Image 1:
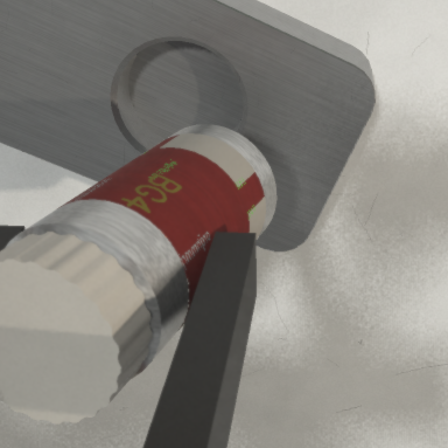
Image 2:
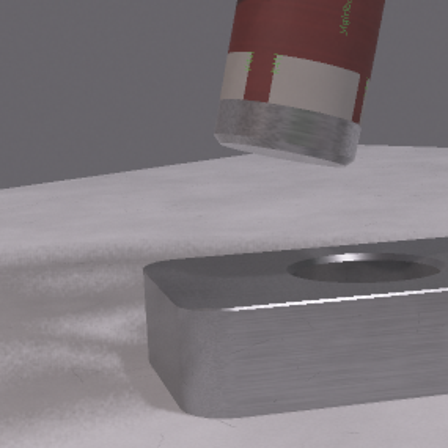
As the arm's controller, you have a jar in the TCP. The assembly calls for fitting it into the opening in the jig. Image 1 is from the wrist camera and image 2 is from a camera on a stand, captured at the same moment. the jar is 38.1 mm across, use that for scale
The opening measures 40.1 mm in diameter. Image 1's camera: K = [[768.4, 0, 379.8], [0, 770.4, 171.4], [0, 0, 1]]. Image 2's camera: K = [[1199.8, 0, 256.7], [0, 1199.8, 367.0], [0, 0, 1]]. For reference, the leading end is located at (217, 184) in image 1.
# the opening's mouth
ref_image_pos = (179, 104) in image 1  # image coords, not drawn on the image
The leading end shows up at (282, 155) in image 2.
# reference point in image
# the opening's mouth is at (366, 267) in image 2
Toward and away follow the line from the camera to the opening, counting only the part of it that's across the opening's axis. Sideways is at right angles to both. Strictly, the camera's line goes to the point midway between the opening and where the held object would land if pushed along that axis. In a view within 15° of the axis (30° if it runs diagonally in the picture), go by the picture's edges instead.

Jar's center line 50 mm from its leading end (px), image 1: (128, 262)
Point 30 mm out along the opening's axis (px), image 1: (158, 135)
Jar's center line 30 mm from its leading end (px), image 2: (303, 41)
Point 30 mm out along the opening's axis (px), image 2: (364, 155)
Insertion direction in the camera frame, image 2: [0.04, 0.96, 0.26]
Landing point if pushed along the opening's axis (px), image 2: (286, 269)
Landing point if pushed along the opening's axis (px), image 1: (231, 148)
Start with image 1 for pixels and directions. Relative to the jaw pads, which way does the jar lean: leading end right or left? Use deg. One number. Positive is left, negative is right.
-15
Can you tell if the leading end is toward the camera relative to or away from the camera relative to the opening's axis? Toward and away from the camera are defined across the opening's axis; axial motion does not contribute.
Away
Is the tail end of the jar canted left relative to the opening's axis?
Yes
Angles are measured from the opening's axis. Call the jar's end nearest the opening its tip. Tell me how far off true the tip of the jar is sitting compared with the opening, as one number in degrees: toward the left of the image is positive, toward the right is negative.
-14°
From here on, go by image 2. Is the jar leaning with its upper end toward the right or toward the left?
Its upper end is leaning toward the right.
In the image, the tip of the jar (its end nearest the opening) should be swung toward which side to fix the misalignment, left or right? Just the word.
right
